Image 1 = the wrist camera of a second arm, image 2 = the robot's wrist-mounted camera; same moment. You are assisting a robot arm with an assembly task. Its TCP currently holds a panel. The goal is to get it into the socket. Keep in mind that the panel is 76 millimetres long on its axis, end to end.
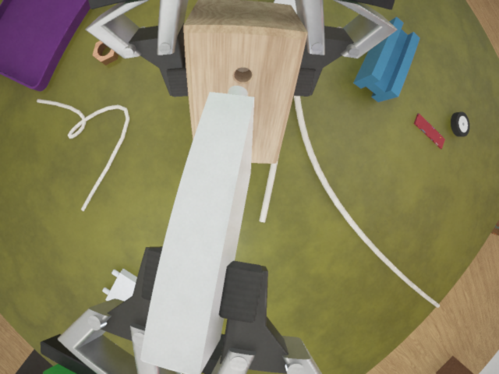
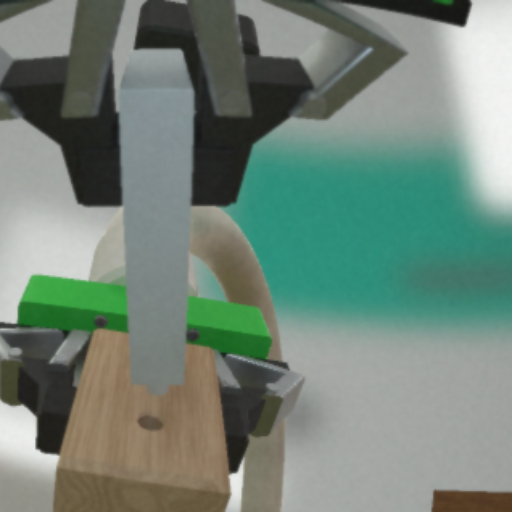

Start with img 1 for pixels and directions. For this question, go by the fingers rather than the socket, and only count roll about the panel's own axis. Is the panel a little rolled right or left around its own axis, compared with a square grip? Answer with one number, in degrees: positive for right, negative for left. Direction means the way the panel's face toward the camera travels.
0.0

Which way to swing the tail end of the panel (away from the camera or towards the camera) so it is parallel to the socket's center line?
towards

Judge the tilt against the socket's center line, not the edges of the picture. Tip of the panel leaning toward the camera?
Yes

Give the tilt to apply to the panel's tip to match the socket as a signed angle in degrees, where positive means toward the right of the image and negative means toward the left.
-10.6°

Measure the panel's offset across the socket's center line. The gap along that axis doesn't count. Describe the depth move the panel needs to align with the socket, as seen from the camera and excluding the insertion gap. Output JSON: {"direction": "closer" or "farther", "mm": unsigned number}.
{"direction": "farther", "mm": 2.9}

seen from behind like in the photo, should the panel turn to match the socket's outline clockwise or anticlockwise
clockwise

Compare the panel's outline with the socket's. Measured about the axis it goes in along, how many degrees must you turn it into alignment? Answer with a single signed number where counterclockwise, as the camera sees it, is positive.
-2.7 degrees

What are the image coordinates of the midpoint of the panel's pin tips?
x=239, y=120

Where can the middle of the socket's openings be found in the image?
x=240, y=108

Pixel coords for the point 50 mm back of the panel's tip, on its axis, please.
x=207, y=262

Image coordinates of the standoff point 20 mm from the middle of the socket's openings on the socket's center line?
x=240, y=143

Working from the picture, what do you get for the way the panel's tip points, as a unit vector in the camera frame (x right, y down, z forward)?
[0.16, -0.91, 0.39]

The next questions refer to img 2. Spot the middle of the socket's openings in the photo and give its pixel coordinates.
x=152, y=389

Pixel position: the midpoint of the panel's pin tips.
x=157, y=349

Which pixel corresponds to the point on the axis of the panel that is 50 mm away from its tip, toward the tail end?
x=156, y=178

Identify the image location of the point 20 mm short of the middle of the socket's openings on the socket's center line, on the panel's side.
x=165, y=326

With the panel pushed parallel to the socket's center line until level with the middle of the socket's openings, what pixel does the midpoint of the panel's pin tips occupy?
x=150, y=383

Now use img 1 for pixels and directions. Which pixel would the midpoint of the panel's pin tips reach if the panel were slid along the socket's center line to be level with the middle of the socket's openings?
x=239, y=102
